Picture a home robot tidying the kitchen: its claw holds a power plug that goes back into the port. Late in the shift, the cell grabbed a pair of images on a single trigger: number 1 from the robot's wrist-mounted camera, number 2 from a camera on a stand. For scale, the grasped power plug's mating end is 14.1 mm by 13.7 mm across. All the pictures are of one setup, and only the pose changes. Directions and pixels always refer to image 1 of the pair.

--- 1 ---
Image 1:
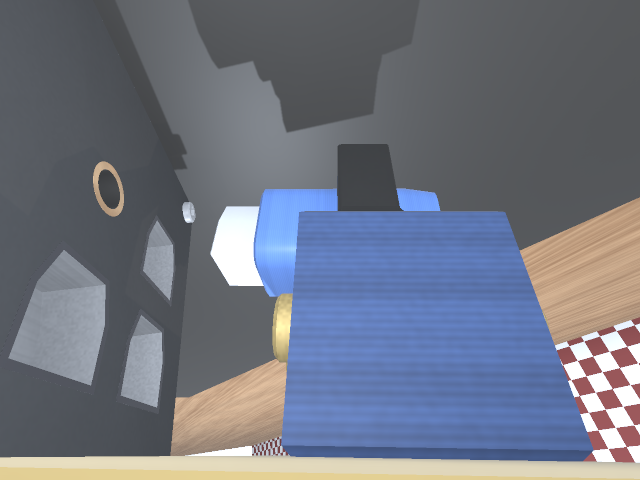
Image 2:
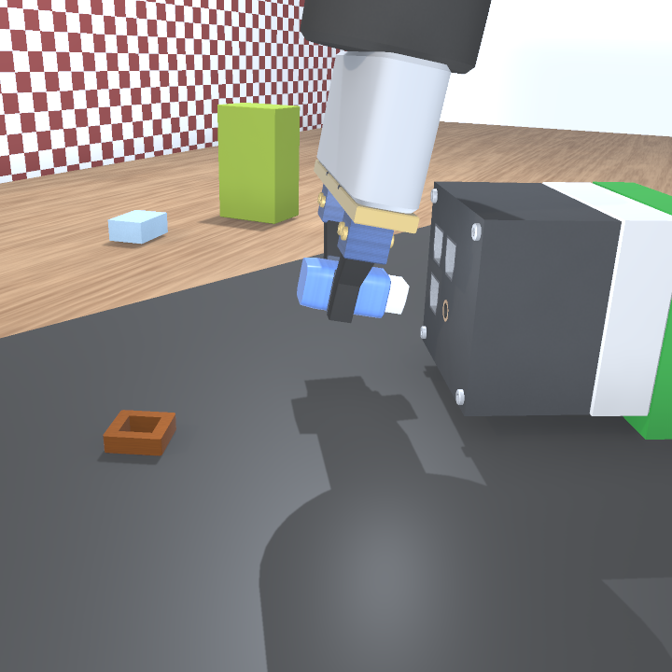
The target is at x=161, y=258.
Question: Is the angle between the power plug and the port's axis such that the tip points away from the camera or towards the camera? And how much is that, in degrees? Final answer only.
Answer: Away, 8.1 degrees

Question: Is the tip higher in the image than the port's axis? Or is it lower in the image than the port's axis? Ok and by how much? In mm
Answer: Higher, 1.7 mm

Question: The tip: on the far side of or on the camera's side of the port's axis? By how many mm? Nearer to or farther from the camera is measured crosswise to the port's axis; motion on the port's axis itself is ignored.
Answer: Camera's side, 2.3 mm
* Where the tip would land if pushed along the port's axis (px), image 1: x=156, y=251

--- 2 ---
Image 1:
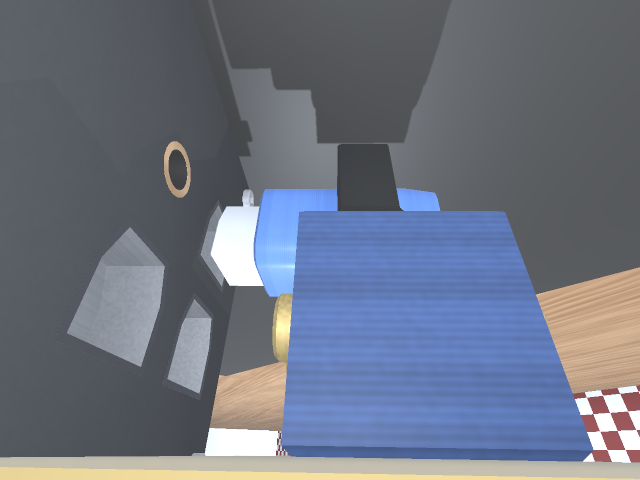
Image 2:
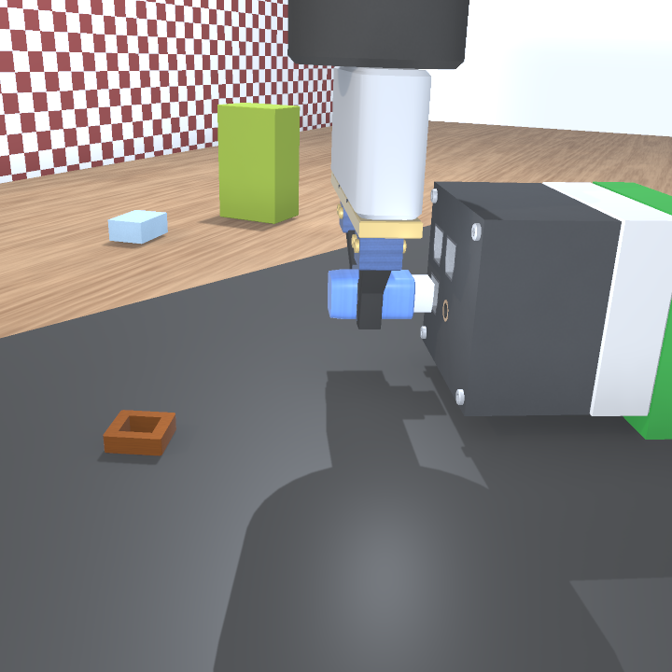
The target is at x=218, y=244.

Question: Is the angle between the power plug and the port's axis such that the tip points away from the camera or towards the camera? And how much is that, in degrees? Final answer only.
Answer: 0.0 degrees

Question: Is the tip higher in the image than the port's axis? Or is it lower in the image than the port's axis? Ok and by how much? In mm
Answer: 0.0 mm

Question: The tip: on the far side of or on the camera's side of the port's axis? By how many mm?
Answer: 0.0 mm
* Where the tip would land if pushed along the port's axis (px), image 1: x=218, y=244

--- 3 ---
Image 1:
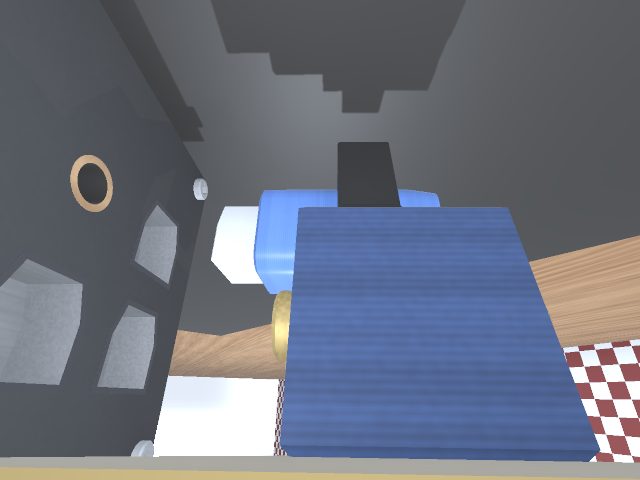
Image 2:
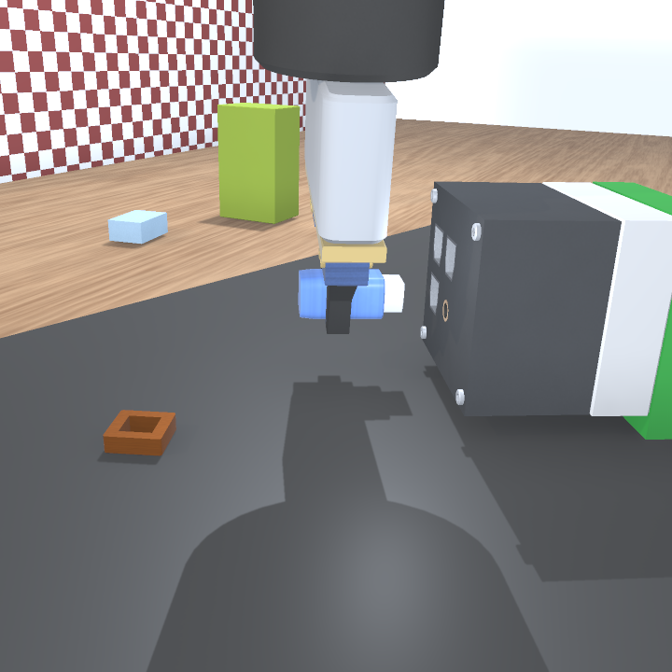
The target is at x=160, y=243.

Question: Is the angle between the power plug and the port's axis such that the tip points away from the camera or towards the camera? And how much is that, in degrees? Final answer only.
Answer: 0.0 degrees

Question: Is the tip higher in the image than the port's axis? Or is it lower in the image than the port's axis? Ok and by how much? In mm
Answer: Lower, 0.1 mm

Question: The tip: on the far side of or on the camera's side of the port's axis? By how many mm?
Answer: 0.0 mm
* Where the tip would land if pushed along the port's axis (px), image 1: x=160, y=244

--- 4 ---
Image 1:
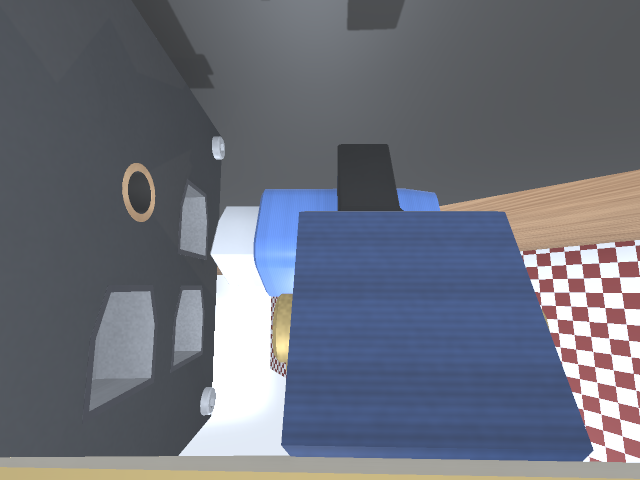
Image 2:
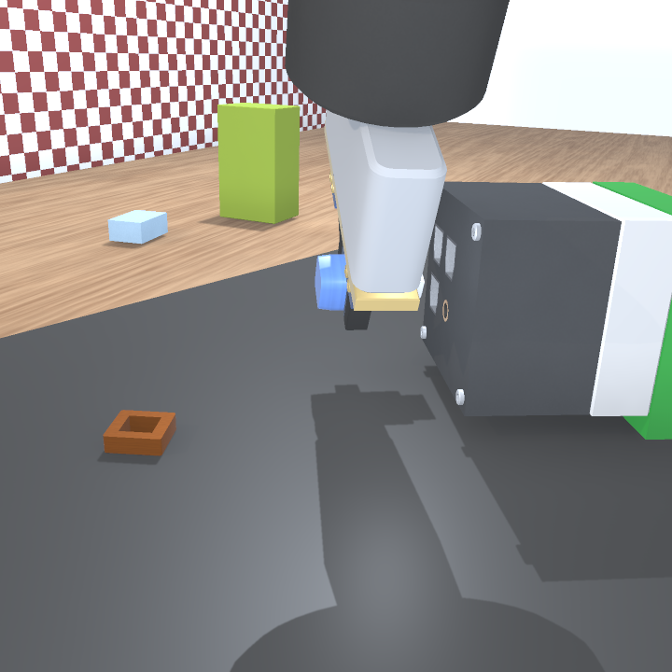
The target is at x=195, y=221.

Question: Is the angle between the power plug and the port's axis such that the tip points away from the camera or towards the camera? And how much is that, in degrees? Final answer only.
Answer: Away, 2.5 degrees

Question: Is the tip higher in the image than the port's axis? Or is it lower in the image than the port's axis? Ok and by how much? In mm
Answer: Lower, 5.2 mm

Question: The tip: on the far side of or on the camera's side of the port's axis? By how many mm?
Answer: Camera's side, 0.9 mm
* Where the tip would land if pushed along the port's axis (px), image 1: x=194, y=244

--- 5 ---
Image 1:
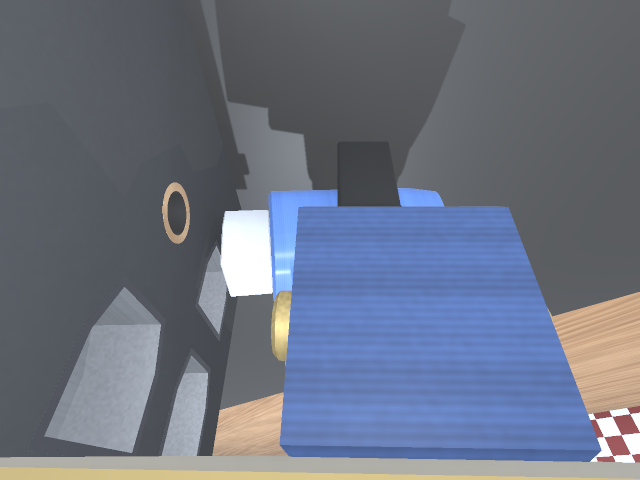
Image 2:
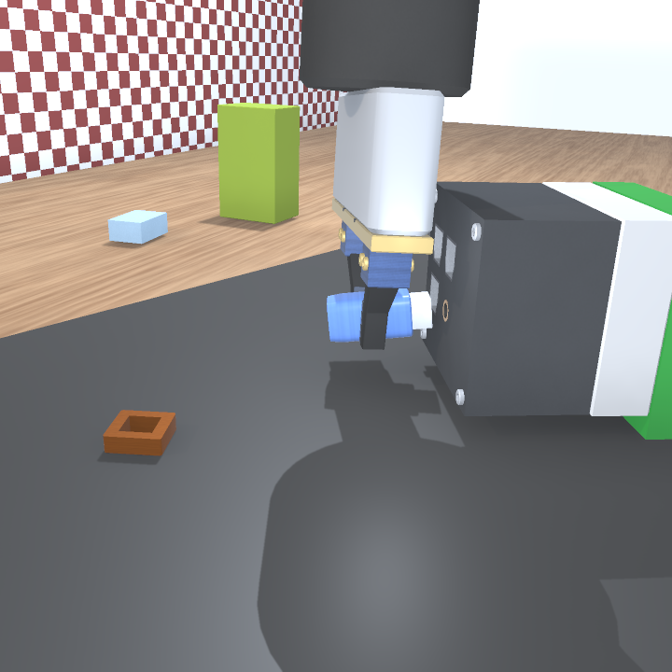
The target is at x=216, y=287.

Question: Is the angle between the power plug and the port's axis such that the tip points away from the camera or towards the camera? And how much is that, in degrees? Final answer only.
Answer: Towards, 8.4 degrees

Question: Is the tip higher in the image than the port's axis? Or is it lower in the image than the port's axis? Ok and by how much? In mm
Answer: Higher, 7.3 mm
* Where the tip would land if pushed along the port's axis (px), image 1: x=216, y=252

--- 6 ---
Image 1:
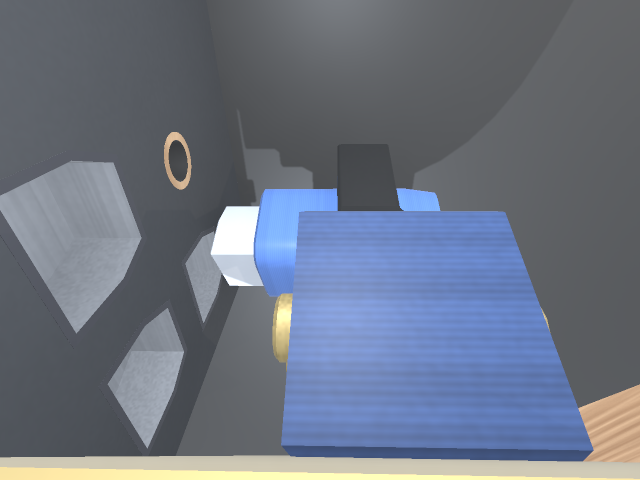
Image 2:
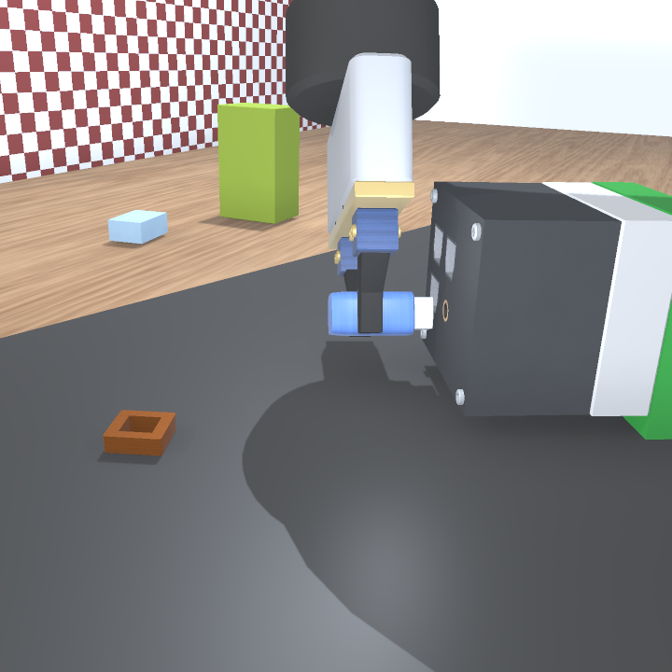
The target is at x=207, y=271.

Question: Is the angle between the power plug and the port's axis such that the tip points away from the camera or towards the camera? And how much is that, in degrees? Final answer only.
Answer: 0.0 degrees

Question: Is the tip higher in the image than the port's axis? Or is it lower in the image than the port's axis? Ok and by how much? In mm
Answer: Higher, 5.8 mm

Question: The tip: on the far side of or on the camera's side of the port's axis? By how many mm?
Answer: Far side, 7.3 mm
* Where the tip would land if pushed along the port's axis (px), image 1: x=220, y=244
